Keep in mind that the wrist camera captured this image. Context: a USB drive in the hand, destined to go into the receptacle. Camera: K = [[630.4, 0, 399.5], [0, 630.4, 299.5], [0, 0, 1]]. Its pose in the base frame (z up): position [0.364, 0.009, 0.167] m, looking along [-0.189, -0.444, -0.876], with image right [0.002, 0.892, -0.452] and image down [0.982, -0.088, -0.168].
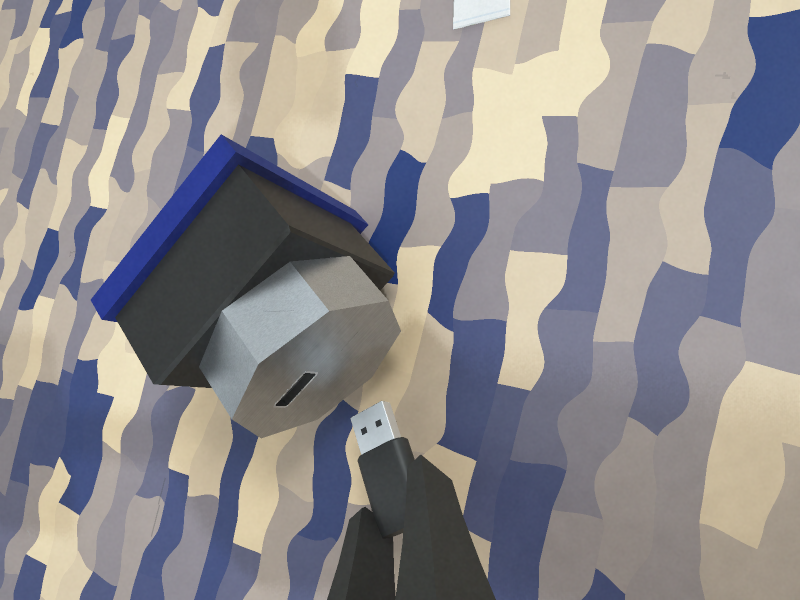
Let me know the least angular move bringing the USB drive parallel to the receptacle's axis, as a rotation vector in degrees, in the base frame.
[-5, 5, 17]
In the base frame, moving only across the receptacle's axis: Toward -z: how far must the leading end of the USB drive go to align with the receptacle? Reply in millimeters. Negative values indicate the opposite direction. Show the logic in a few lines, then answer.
Move to the right ≈ -13.2 mm, along [-0.60, 0.68, -0.41]
Move further from the camera ≈ -21.8 mm, along [0.27, -0.31, -0.91]
z: -13.2 × -0.41 + -21.8 × -0.91 = 25.2 mm
=> -25.2
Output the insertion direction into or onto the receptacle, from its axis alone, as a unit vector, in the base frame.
[-0.75, -0.66, 0.00]
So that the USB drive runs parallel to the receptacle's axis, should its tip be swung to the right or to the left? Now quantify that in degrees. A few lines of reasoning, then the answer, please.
Tip at (369,409)
30 mm back along its center line: (401,510)
If it were straight, that would be at (432,492)
The difference has a component of 35.7 px to the left
At about 3.72 px/mm, that's 35.7 / 3.72 = 9.6 mm
Its tail end leans asin(9.6 / 30) = 19° that way, so its tip points to the right
=> left, 19 degrees
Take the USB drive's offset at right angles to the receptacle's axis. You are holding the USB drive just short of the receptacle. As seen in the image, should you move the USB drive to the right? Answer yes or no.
No
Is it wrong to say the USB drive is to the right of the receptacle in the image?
No
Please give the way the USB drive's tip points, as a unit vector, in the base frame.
[-0.91, -0.40, -0.12]
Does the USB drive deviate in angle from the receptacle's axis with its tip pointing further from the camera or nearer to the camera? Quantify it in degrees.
nearer, 1 degree
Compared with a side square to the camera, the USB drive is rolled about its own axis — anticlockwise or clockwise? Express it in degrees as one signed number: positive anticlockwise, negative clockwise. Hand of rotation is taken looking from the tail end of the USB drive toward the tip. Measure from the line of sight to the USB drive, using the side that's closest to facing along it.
29
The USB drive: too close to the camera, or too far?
Too far
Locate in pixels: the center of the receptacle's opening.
(295,389)
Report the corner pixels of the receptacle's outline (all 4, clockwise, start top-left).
(305,372), (316,373), (286,406), (274,405)
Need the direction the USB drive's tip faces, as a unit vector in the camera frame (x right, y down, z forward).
[-0.31, -0.84, 0.45]
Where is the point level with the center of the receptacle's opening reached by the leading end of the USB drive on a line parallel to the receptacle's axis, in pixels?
(352,386)
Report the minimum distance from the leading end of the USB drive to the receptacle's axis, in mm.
25.5 mm
